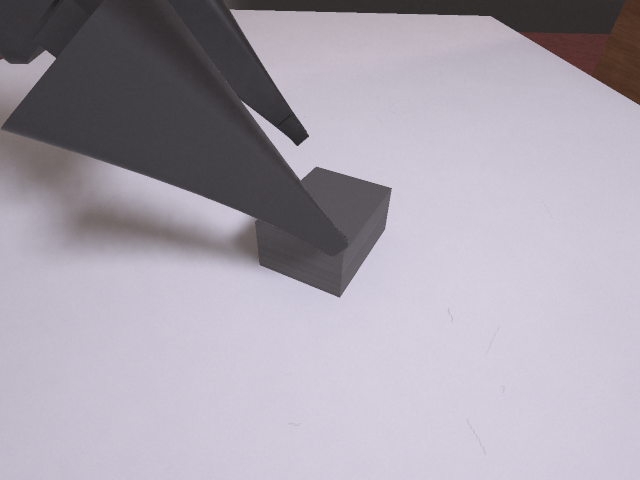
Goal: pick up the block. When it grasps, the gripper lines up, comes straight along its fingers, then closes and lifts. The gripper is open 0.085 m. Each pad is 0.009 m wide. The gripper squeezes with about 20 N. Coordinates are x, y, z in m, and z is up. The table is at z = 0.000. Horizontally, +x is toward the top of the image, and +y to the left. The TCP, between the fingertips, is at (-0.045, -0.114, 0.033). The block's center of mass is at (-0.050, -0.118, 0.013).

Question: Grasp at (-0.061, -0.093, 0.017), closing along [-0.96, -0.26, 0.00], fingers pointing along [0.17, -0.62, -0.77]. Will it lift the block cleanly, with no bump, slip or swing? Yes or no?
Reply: No
